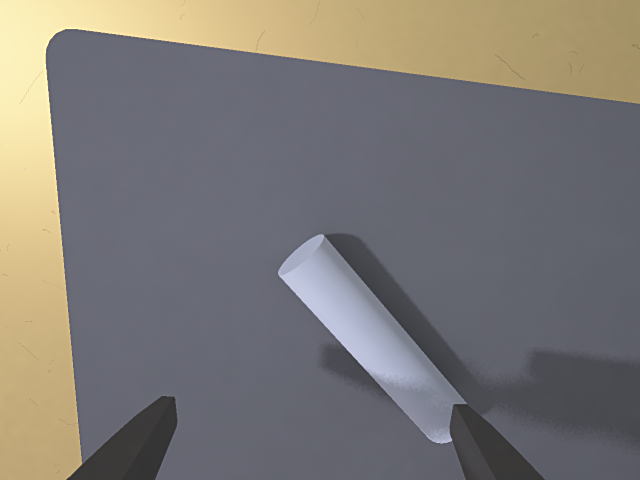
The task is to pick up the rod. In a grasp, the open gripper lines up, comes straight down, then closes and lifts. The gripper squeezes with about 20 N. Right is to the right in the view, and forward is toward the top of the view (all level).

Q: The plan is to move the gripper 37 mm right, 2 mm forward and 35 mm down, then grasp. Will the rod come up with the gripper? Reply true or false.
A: false

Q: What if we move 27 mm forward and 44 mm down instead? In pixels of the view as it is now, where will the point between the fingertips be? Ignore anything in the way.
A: [315, 297]

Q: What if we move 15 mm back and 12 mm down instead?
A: [314, 420]

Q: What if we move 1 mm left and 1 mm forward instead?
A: [311, 410]

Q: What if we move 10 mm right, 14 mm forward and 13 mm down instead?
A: [339, 360]

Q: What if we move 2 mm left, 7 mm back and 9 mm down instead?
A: [309, 411]

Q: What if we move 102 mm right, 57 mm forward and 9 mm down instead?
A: [598, 265]

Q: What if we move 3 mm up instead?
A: [313, 418]
